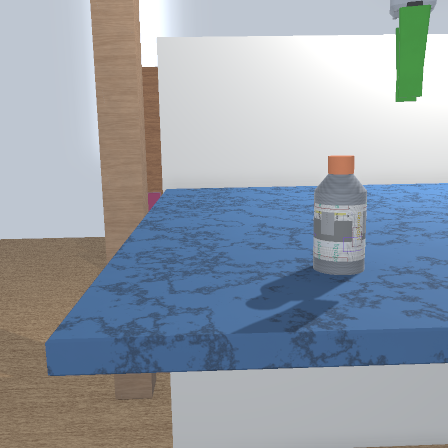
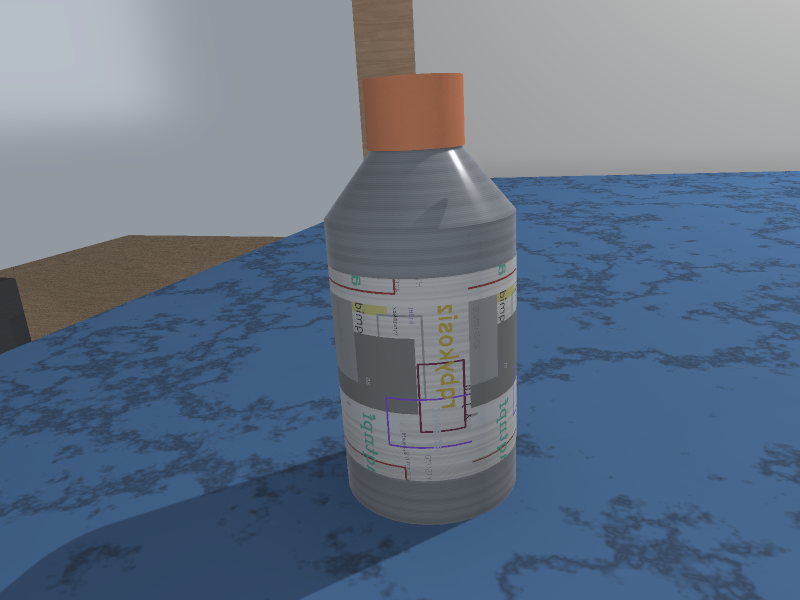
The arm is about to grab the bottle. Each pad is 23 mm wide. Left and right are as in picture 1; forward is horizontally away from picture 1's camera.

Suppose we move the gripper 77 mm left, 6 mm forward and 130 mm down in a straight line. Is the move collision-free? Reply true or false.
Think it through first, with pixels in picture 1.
Path of the gripper's tip: (407, 99) to (333, 215)
Height above the table: 186 mm to 56 mm
After 84 mm, a finger hits the bottle at (354, 155).
Answer: false
